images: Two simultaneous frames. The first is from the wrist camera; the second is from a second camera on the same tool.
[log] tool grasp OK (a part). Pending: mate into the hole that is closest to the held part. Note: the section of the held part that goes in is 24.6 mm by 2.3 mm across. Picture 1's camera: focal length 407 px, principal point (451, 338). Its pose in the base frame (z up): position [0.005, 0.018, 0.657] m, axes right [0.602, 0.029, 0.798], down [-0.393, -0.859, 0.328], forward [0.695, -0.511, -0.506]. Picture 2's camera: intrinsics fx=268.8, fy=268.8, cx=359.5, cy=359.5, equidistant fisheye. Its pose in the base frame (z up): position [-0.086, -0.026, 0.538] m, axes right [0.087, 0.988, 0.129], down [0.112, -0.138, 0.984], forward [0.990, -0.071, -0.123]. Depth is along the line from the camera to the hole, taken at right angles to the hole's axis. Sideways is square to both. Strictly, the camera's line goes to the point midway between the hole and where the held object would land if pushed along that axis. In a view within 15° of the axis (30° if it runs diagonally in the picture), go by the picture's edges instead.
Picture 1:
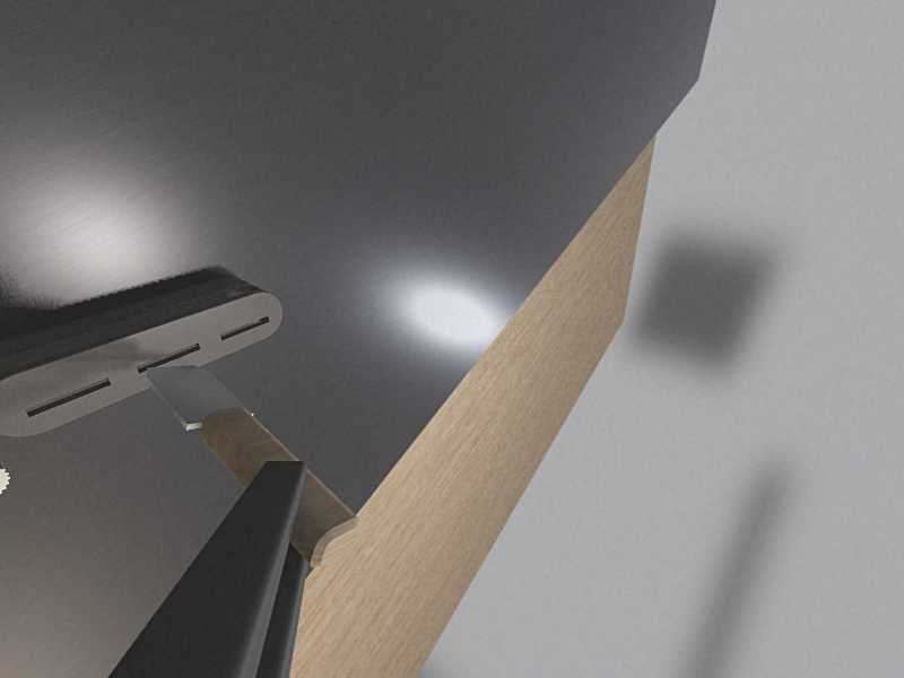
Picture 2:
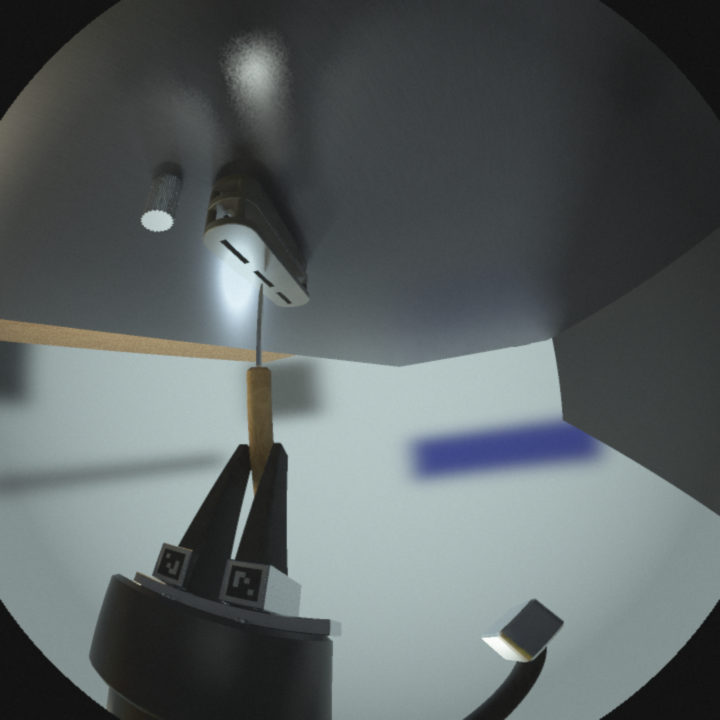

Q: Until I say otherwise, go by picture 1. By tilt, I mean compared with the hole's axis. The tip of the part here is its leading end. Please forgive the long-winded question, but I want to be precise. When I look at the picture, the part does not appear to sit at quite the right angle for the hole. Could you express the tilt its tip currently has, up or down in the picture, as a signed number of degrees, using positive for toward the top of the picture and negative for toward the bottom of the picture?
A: +4°
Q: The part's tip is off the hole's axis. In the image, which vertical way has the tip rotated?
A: Up
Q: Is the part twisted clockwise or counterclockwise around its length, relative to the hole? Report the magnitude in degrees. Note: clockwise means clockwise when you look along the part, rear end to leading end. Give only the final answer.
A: 24 degrees clockwise
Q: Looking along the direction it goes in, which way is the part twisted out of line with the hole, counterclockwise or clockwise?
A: It's twisted 24° clockwise out of line.
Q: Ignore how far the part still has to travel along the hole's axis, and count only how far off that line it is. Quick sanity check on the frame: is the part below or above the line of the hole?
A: Below
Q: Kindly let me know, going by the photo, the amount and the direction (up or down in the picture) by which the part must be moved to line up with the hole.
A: Up, 2.9 mm
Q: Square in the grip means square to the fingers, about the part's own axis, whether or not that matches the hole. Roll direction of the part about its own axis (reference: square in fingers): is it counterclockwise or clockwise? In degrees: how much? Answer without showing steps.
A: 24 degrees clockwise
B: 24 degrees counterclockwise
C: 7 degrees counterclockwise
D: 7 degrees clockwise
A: A
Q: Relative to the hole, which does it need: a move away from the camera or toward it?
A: away
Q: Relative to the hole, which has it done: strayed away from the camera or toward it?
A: toward
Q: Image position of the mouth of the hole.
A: (170, 357)
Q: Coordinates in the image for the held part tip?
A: (171, 367)
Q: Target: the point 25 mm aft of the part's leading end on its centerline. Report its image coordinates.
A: (196, 394)
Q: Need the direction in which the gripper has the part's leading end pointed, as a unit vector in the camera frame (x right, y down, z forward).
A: [-0.76, -0.41, 0.50]
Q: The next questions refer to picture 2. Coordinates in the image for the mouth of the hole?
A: (264, 279)
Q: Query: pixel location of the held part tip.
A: (262, 290)
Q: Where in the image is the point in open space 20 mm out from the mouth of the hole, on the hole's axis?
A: (265, 309)
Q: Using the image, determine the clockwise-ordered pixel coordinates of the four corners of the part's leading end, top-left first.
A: (260, 283), (262, 283), (263, 296), (261, 295)
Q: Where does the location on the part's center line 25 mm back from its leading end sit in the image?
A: (259, 330)
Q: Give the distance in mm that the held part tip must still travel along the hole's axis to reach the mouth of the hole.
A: 8.3 mm
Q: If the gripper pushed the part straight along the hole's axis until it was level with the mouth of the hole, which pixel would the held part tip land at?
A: (262, 277)
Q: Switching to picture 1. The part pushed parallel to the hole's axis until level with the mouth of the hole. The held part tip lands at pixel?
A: (163, 360)
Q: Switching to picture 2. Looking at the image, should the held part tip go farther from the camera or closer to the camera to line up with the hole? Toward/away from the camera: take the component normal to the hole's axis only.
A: farther
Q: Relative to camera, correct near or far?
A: Far
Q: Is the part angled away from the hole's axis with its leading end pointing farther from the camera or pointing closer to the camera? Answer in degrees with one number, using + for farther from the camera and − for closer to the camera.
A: +1
